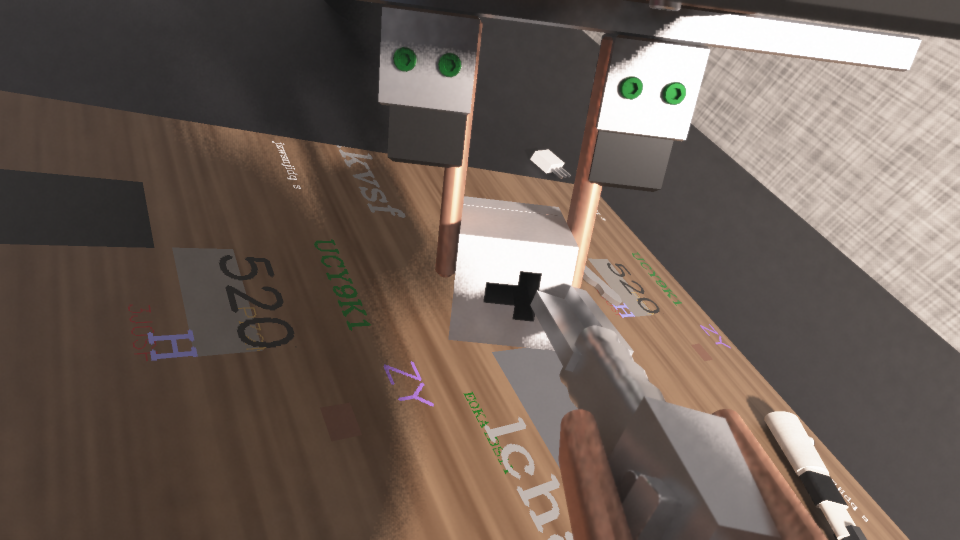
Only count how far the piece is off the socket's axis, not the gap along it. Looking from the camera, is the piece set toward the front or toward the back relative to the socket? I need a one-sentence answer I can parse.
It is set toward the back.
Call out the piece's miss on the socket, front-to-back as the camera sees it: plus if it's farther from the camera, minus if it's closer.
+2.6 mm
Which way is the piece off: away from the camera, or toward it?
away
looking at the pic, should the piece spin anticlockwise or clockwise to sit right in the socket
anticlockwise
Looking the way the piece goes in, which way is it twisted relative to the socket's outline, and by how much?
Clockwise, 16°
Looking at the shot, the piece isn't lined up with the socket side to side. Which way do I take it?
Left
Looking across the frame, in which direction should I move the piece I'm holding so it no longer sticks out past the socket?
To the left.
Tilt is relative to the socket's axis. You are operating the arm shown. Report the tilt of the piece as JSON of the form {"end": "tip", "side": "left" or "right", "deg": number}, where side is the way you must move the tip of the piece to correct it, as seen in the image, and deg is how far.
{"end": "tip", "side": "right", "deg": 9}
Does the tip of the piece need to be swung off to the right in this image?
Yes.
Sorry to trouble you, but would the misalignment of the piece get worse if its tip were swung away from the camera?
No
